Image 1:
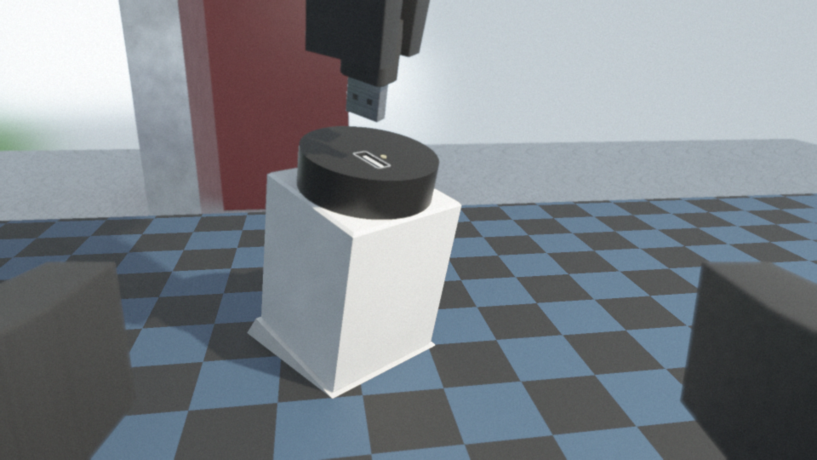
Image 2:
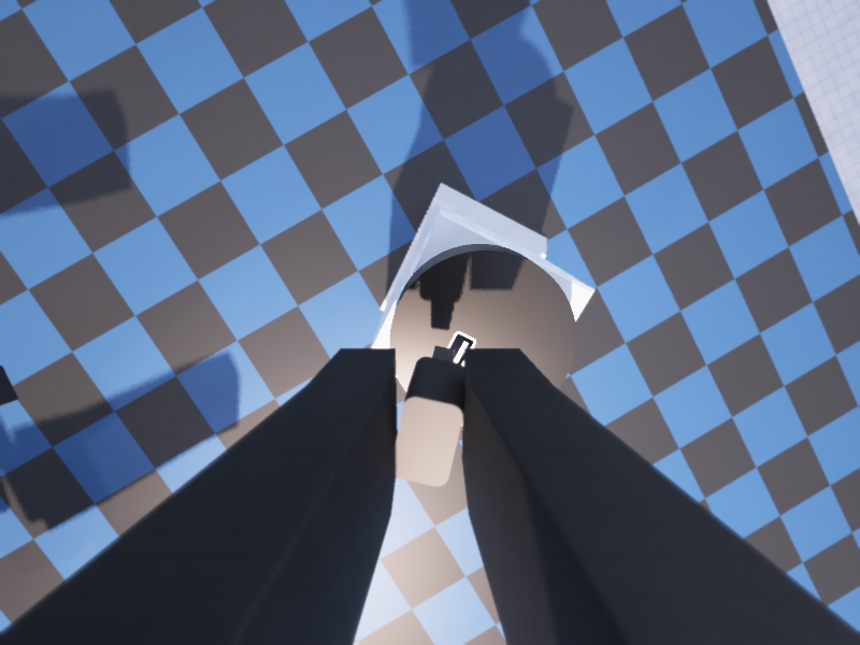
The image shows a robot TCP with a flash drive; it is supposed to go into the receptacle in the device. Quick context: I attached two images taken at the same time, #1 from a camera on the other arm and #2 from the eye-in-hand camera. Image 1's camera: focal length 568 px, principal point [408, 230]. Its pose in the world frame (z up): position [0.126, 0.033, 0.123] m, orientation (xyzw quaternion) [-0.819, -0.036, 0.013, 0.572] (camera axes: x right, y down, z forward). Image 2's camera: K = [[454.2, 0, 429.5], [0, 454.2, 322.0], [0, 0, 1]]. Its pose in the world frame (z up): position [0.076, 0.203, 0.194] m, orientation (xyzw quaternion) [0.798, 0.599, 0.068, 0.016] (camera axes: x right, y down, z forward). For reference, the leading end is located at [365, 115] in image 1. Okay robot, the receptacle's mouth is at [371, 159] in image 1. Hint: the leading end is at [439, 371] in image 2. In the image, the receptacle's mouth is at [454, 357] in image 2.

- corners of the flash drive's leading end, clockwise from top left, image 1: [345, 111], [353, 107], [385, 119], [376, 123]
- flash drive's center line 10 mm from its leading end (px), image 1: [367, 83]
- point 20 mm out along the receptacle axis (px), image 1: [379, 99]
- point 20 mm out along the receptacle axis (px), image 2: [459, 390]
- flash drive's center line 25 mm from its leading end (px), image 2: [428, 428]
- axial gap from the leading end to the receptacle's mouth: 15 mm
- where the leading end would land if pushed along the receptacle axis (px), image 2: [438, 348]
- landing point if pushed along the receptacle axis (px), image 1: [359, 161]
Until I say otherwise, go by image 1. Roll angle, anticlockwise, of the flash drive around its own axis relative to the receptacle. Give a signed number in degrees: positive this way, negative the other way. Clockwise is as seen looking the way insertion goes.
16
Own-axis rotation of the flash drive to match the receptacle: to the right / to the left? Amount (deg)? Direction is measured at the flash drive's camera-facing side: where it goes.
left, 16 deg
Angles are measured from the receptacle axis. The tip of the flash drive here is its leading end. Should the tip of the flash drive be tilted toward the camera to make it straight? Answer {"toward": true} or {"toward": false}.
{"toward": true}
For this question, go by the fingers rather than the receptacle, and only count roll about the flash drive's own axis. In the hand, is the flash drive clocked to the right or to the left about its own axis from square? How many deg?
left, 11 deg
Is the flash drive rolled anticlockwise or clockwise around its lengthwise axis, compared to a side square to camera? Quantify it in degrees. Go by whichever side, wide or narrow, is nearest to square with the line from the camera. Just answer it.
clockwise, 34 deg
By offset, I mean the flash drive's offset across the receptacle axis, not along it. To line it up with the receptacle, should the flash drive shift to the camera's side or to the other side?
the other side
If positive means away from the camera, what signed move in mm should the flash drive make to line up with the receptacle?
+3 mm
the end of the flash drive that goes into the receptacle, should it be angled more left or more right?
left
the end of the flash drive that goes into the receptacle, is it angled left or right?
right
